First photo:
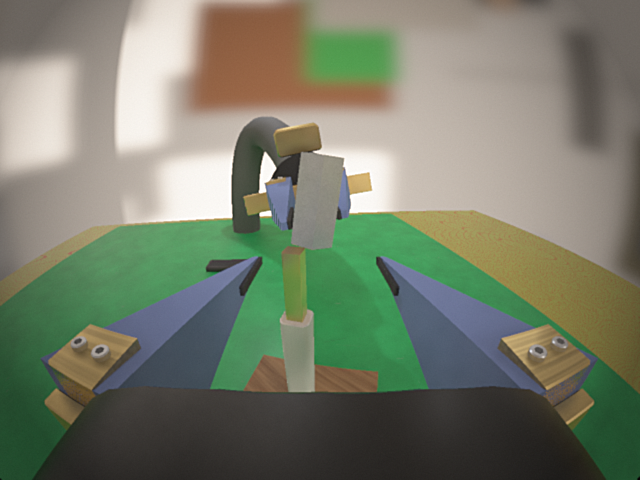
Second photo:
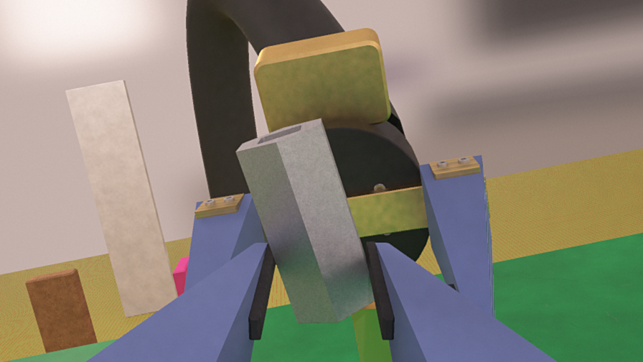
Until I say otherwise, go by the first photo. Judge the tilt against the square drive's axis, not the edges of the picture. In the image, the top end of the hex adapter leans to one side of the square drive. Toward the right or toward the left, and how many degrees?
Toward the right, 7.5°
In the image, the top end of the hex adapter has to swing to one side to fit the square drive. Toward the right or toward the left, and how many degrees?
Toward the left, 7.5°
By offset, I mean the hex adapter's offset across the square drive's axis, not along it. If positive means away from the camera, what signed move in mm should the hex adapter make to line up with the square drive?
-3.4 mm
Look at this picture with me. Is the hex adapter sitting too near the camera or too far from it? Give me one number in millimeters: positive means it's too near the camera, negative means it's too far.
-3.4 mm
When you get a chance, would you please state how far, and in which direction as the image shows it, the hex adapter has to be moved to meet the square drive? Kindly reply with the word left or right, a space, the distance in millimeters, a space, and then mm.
left 8.5 mm
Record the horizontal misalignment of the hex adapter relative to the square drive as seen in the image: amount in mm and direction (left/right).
8.5 mm right
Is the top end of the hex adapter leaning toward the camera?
No
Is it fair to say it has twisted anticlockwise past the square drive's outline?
Yes
